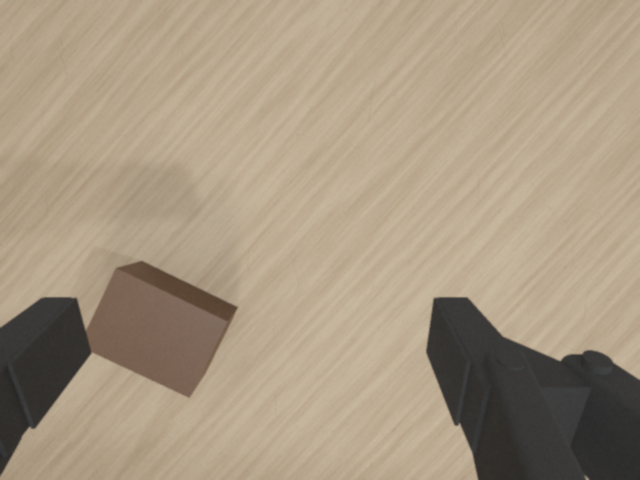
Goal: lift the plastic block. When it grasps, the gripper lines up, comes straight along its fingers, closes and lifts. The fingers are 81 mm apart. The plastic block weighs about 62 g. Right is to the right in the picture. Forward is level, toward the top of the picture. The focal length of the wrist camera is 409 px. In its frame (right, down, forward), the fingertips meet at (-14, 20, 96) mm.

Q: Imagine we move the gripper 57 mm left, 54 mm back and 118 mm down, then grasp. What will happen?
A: It slips out as the fingers close.
